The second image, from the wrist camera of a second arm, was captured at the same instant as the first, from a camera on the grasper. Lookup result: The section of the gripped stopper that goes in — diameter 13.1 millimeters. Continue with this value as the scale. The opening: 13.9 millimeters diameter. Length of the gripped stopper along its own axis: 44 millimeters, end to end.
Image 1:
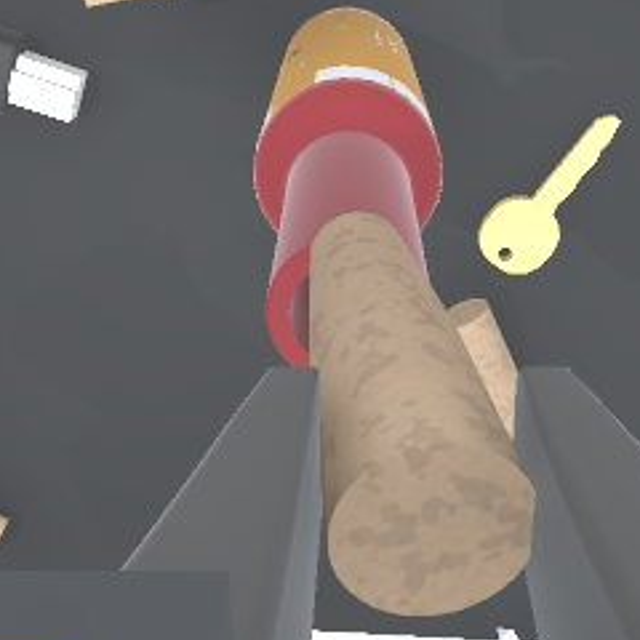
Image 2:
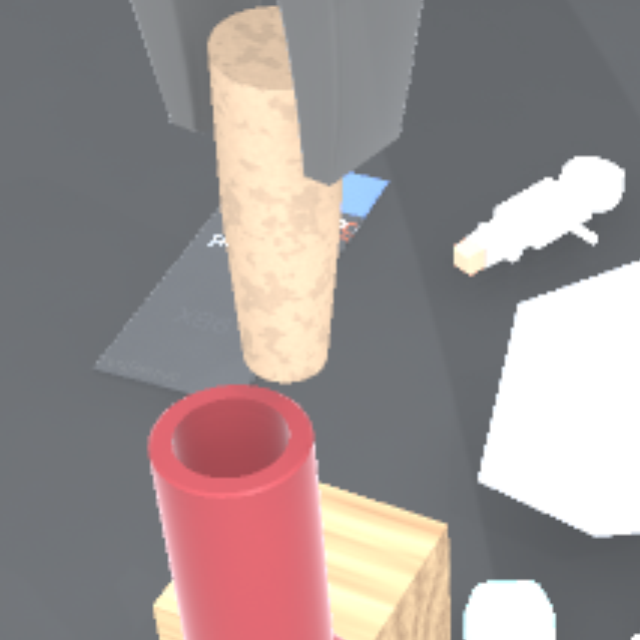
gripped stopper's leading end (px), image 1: [357, 256]
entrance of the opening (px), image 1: [349, 314]
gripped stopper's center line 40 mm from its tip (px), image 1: [423, 492]
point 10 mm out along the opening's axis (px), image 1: [350, 355]
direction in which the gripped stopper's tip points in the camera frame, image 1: [-0.13, -0.43, 0.89]
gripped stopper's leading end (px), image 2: [285, 352]
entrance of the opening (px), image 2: [230, 437]
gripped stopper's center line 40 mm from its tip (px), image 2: [278, 81]
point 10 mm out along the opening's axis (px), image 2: [221, 374]
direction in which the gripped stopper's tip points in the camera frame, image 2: [-0.12, 0.63, 0.76]
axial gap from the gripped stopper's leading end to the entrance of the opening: 6.7 mm
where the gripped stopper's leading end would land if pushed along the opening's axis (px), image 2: [290, 393]
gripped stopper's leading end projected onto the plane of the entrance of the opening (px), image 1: [356, 233]

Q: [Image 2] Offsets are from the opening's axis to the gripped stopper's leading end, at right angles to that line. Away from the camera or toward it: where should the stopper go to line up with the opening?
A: Toward it

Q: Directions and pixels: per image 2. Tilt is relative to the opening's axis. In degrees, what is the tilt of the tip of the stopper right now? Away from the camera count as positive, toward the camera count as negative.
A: +5°

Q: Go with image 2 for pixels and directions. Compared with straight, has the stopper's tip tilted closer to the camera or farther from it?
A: Farther from the camera.

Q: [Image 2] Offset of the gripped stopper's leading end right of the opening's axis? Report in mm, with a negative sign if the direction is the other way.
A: 7.7

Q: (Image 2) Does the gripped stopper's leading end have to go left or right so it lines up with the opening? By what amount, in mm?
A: left, 7.7 mm

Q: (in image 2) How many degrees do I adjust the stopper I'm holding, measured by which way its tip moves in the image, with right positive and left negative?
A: 3°

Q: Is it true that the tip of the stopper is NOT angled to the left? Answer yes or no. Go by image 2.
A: no

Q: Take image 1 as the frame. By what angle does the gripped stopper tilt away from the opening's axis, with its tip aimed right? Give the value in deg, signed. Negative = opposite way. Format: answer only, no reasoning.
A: -6
